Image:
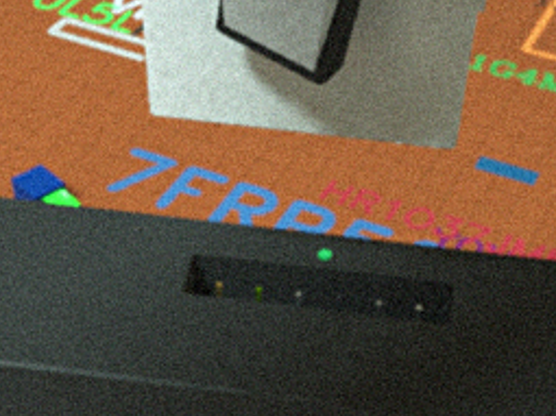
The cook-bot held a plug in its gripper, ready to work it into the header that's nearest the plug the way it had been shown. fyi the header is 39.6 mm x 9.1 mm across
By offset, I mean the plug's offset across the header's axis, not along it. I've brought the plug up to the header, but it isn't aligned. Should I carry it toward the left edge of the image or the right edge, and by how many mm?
The right edge, 3 mm
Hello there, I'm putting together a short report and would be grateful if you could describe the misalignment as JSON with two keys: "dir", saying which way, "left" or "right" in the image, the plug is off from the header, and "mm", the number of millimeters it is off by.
{"dir": "left", "mm": 3}
